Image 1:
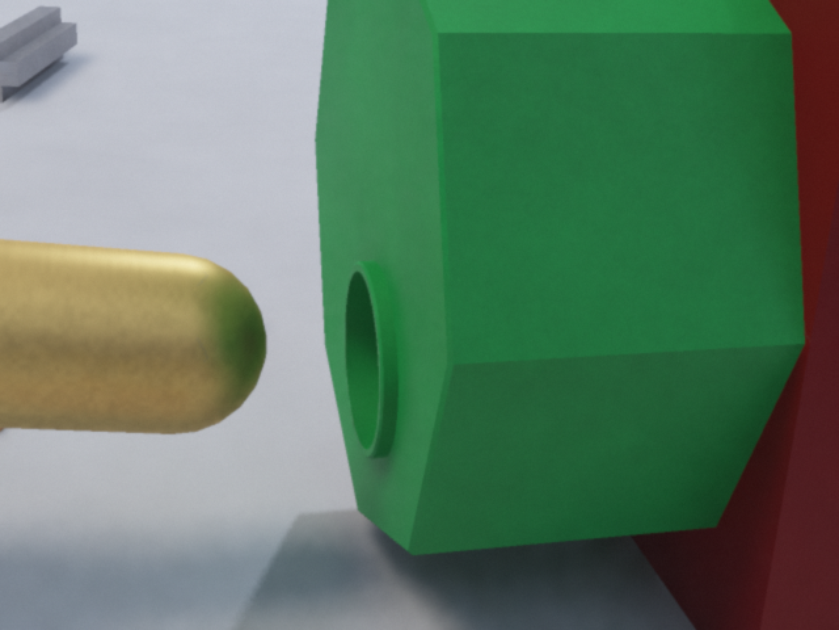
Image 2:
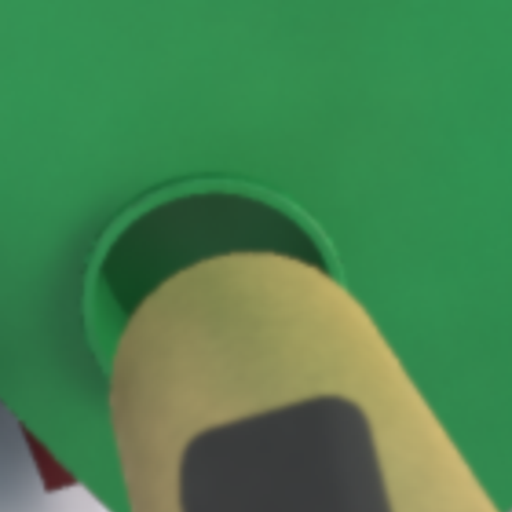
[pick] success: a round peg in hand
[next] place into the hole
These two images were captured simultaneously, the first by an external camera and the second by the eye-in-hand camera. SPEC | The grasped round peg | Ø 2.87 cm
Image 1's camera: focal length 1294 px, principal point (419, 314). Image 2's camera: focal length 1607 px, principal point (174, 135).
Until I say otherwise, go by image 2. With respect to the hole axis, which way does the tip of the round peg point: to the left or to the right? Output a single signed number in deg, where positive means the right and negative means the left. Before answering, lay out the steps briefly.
Tip at (227, 339)
10 mm back along its center line: (243, 377)
If it were straight, that would be at (230, 379)
The difference has a component of 13.1 px to the right
At about 9.58 px/mm, that's 13.1 / 9.58 = 1.4 mm
Its rear end leans asin(1.4 / 10) = 8° that way, so its tip points to the left
Answer: -8

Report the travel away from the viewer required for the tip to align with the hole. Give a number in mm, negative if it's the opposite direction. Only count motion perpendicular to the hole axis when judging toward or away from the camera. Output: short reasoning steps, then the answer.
Image 2: tip at (227, 339), hole at (213, 307)
Image 1: tip at (263, 348), hole at (360, 360)
Let g be the gap along the axis, d the offset away from image 2's camera, and s the offset to the right in image 2
s ≈ 1.3 mm
In image 2 it looks 3.7 mm out along the axis: 0.39 g + 0.92 d - 0.01 s = 3.7
In image 1 it looks 15.6 mm out along the axis: 0.98 g - 0.14 d - 0.11 s = 15.6
Solving: g = 15.7 mm, d = -2.6 mm
Answer: 2.6

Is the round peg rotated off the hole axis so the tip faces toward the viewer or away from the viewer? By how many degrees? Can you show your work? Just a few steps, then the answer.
Tip at (227, 339)
10 mm back along its center line: (243, 377)
If it were straight, that would be at (230, 379)
The difference has a component of 0.6 px toward the viewer
At about 8.74 px/mm, that's 0.6 / 8.74 = 0.1 mm
Its rear end leans asin(0.1 / 10) = 1° that way, so its tip points away from the viewer
Answer: 1 deg away
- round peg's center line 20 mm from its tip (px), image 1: (138, 341)
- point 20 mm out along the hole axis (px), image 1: (238, 367)
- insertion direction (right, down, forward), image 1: [0.97, -0.05, 0.23]
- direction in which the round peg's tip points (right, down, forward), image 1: [0.95, 0.07, 0.30]
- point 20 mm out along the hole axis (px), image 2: (217, 379)
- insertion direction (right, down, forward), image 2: [0.00, -0.29, 0.96]
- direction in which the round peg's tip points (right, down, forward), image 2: [-0.14, -0.27, 0.95]
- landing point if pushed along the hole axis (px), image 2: (223, 285)
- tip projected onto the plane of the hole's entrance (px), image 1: (358, 343)

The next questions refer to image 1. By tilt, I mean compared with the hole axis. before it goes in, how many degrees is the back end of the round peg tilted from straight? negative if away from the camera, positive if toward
+5°

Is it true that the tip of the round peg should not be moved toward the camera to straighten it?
No
